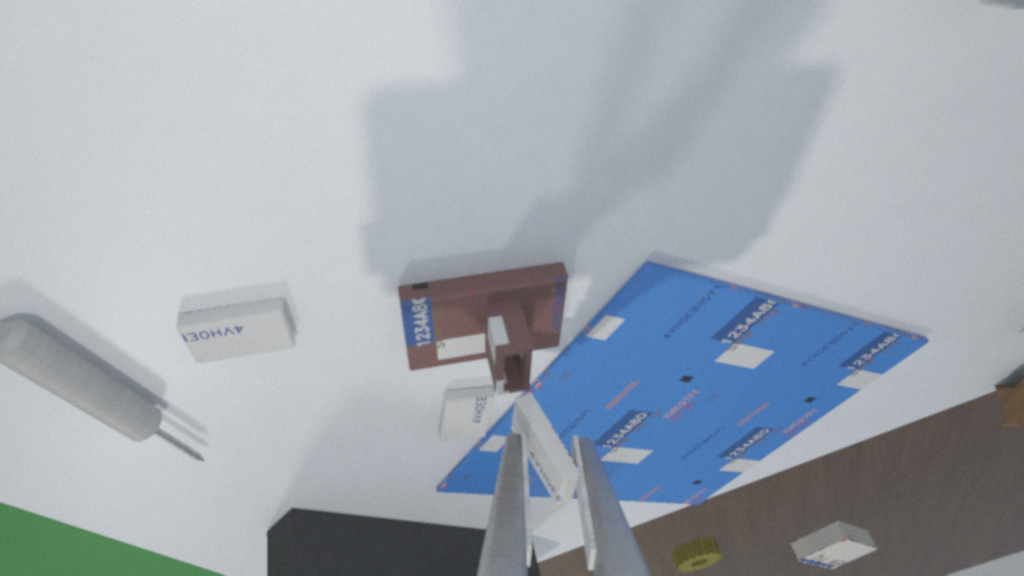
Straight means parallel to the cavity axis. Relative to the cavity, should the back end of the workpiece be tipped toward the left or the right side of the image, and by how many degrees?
Toward the left side, 15 degrees
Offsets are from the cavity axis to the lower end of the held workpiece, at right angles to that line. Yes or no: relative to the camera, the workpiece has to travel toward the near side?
Yes
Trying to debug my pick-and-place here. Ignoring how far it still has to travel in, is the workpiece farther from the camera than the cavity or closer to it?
Farther
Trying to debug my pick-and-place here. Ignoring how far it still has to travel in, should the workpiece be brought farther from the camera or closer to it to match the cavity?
Closer
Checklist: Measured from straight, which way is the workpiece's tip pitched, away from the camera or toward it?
The tip is pitched 5° toward the camera.
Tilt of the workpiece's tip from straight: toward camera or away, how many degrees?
Toward, 5°
